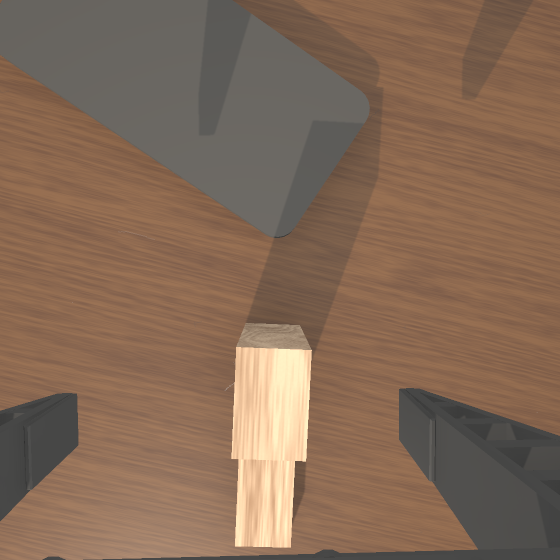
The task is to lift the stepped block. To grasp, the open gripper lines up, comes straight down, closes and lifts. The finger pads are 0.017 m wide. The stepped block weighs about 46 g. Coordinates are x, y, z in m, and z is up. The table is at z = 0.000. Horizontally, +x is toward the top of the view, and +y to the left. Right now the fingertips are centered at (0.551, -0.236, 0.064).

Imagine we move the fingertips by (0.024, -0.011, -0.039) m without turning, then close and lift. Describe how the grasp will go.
It's held firmly, and lifts cleanly.

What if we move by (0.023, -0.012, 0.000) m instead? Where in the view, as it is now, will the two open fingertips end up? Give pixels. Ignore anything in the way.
(115, 349) and (436, 345)

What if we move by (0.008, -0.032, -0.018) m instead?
(190, 377) and (468, 373)

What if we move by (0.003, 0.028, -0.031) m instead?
(44, 382) and (304, 378)

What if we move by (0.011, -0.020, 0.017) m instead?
(118, 404) and (487, 398)

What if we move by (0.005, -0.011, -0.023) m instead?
(137, 381) and (406, 378)

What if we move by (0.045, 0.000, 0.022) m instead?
(31, 282) and (429, 280)
